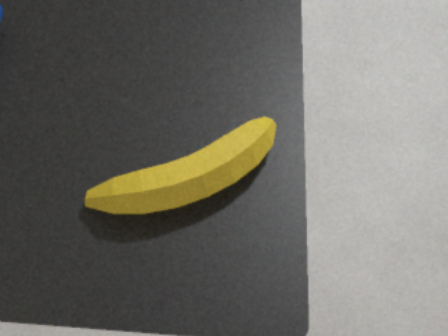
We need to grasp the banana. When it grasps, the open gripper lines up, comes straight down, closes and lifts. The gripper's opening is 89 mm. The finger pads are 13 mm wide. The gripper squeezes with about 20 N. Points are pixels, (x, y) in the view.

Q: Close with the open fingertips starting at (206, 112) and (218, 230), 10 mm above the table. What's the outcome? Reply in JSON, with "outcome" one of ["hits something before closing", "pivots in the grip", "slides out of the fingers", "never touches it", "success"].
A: {"outcome": "success"}
